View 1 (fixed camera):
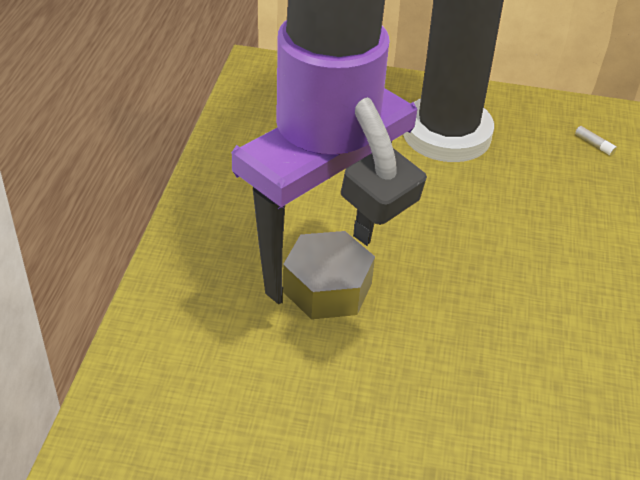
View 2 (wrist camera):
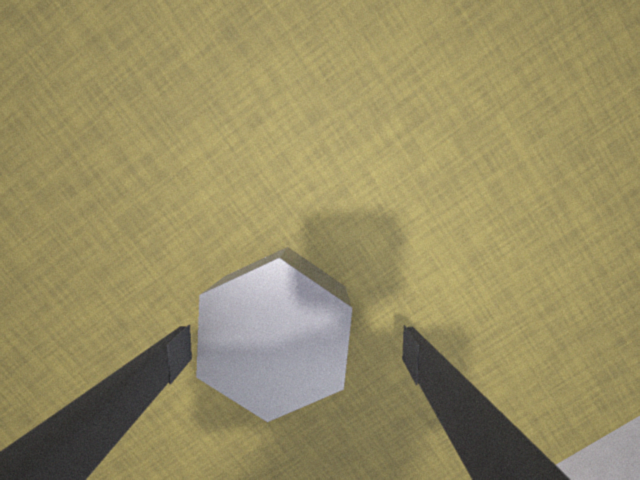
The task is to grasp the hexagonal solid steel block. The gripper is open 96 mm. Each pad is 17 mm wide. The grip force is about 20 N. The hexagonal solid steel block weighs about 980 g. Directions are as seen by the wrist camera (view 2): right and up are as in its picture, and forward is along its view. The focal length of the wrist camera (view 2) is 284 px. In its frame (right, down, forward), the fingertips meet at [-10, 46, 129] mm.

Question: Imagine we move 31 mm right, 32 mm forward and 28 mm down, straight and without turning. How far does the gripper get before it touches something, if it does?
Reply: About 6 mm
